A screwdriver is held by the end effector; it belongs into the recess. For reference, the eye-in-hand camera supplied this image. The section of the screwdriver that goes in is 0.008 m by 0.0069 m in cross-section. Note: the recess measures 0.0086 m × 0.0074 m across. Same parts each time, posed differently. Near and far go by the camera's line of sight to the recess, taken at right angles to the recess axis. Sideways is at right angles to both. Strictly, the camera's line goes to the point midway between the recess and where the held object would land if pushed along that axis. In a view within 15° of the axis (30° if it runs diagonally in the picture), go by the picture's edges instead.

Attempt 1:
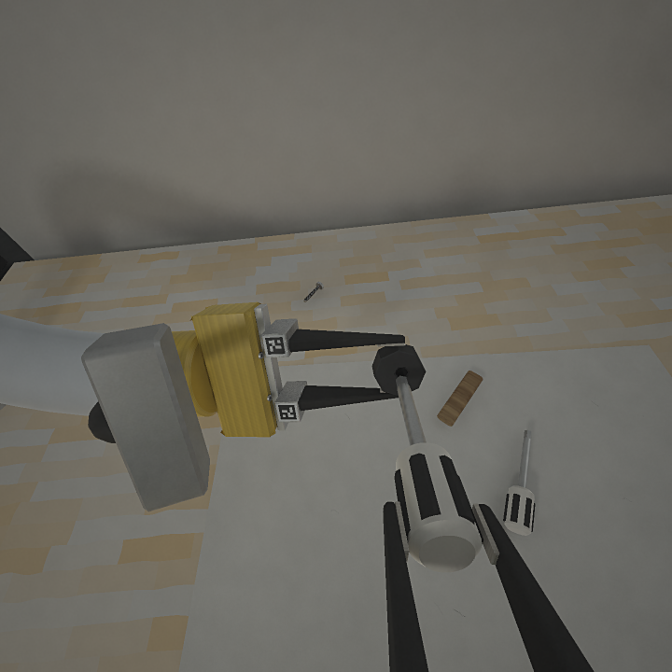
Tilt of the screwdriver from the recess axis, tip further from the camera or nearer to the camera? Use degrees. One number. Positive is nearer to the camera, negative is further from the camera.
1
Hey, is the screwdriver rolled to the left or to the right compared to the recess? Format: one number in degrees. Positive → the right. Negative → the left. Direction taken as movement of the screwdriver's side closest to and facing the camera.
17
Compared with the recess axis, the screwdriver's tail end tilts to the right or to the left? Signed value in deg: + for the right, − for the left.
-2
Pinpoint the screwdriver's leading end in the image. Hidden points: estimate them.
[401, 380]
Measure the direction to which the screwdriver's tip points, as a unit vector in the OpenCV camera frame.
[0.05, -0.38, 0.92]

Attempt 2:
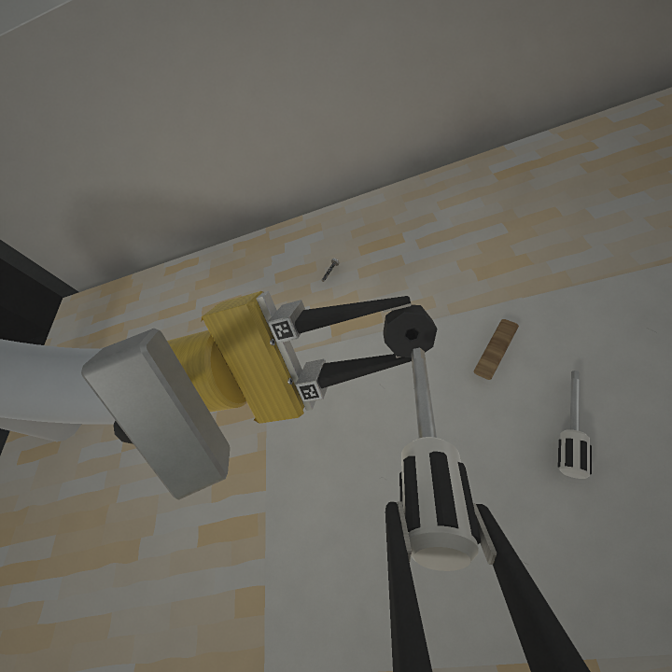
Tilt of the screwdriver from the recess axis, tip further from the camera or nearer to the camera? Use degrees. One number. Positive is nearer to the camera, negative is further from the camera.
8
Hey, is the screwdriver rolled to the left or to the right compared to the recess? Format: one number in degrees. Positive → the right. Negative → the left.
-1
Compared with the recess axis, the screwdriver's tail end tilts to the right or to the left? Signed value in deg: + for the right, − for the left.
-8
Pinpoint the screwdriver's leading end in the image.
[417, 352]
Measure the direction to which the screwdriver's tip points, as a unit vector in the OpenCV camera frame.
[0.13, -0.58, 0.81]

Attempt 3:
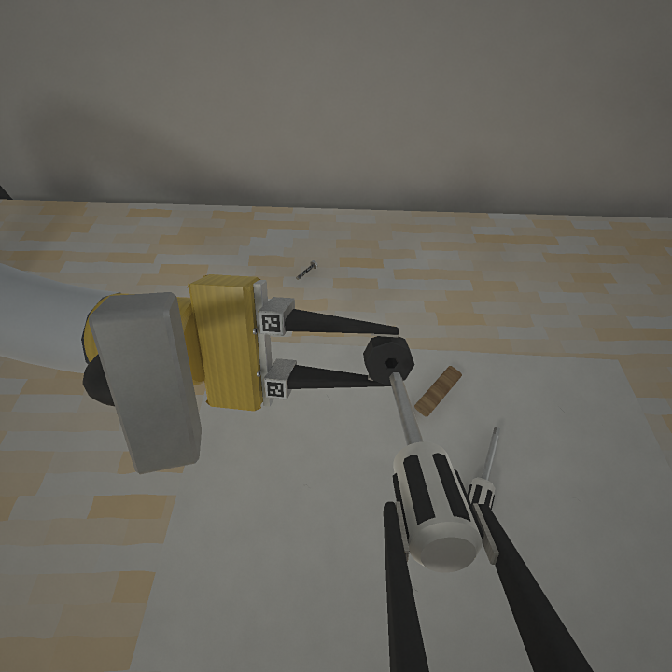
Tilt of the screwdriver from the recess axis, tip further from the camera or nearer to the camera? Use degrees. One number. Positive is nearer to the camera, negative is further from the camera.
0
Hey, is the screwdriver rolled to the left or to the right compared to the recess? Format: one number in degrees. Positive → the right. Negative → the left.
0
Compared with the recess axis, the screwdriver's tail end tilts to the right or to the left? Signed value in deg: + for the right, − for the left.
0
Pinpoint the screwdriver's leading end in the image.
[395, 376]
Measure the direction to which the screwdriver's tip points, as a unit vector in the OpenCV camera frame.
[0.01, -0.41, 0.91]

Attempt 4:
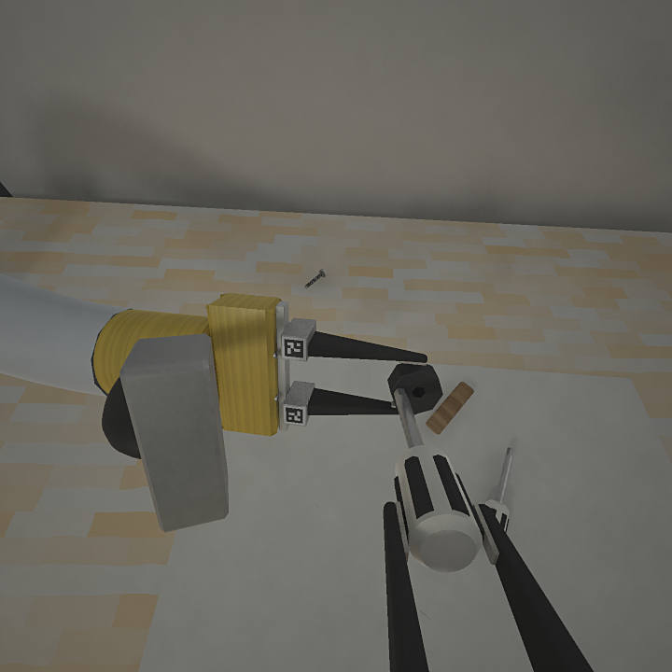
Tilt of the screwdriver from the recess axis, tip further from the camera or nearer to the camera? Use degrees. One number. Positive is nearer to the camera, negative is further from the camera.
-7
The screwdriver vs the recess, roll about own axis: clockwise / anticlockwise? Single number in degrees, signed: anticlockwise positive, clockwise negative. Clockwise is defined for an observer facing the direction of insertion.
1
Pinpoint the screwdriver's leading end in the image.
[399, 392]
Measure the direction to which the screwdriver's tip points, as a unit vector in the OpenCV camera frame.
[0.05, -0.29, 0.95]

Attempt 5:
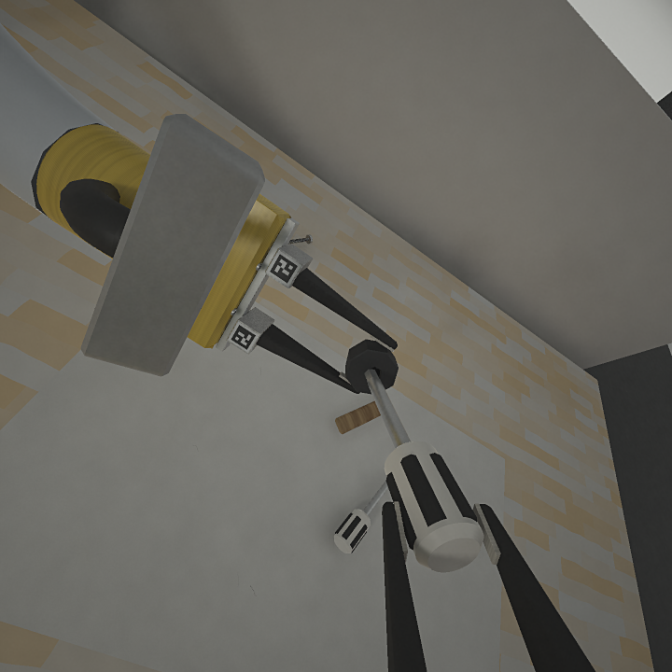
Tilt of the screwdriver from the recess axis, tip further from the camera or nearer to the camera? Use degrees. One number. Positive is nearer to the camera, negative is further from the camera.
4
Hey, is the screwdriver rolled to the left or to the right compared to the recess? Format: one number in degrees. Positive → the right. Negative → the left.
-21
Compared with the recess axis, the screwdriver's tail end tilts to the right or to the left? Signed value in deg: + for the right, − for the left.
9
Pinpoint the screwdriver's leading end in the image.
[370, 373]
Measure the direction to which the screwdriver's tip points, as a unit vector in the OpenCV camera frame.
[-0.15, -0.43, 0.89]

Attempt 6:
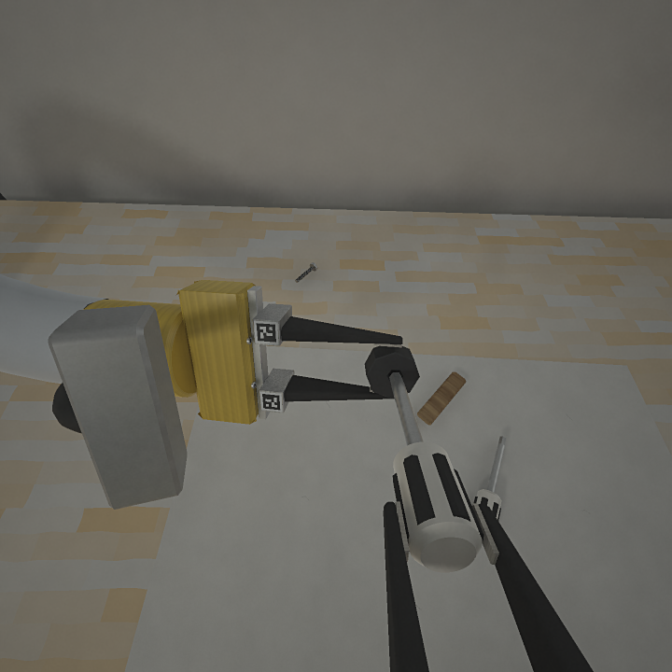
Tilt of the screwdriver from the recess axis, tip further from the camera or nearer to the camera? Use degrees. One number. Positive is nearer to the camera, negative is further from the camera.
0
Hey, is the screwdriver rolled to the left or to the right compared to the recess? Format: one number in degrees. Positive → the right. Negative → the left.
0
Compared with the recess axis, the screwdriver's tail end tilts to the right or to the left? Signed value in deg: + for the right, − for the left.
0
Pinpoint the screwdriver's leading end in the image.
[395, 376]
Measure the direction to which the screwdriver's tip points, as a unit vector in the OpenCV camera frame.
[0.01, -0.41, 0.91]

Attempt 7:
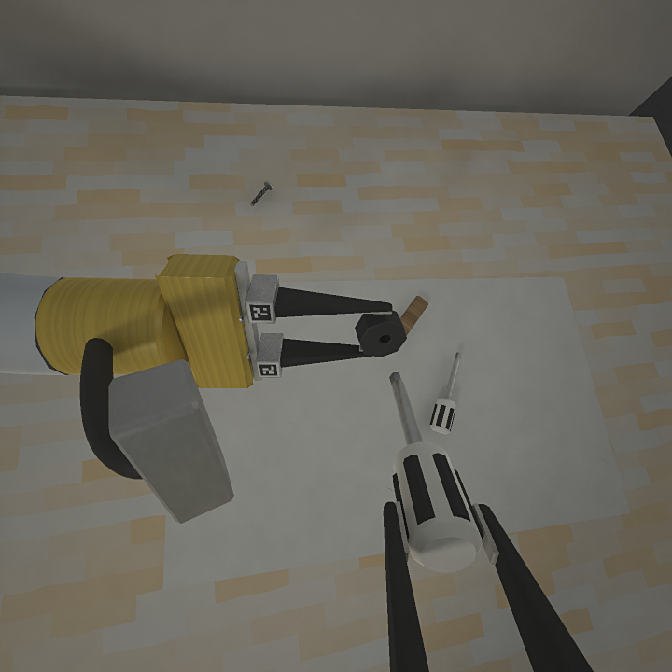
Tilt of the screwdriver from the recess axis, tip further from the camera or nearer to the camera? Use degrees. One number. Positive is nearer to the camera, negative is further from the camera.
-20
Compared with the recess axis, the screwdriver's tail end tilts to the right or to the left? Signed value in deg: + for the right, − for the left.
-2
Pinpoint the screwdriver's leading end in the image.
[395, 376]
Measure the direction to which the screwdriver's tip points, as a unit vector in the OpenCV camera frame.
[0.01, -0.41, 0.91]

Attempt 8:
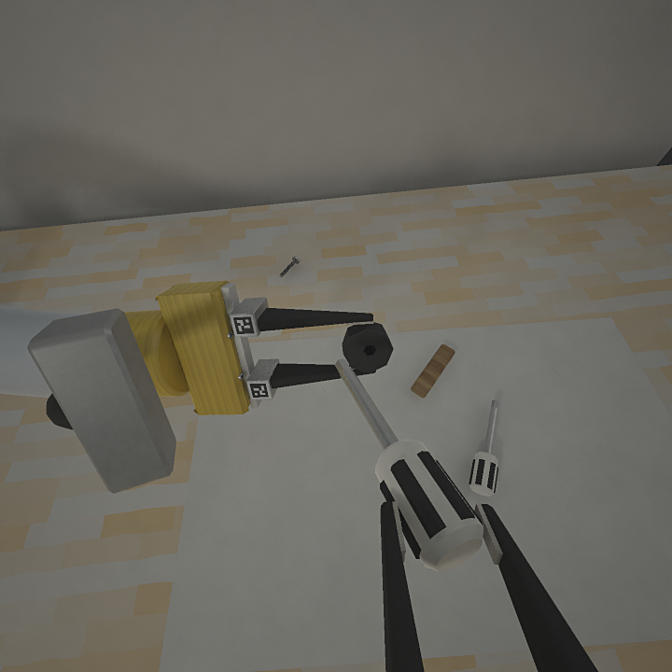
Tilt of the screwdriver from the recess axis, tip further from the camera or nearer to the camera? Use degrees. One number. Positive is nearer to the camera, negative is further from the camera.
10
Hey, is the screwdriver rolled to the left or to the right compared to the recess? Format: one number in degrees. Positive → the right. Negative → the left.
7
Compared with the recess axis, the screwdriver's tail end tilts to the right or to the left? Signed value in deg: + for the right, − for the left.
16
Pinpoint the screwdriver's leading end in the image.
[340, 363]
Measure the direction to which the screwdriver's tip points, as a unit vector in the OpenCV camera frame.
[-0.34, -0.51, 0.79]
